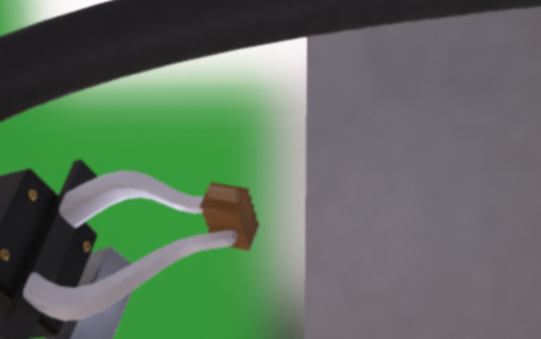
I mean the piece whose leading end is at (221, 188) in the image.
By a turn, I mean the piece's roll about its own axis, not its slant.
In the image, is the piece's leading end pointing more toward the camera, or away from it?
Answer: Toward
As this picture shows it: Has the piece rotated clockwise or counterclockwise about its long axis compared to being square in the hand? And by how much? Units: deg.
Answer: Clockwise, 7°
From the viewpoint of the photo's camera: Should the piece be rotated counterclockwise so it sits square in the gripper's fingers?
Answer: Yes
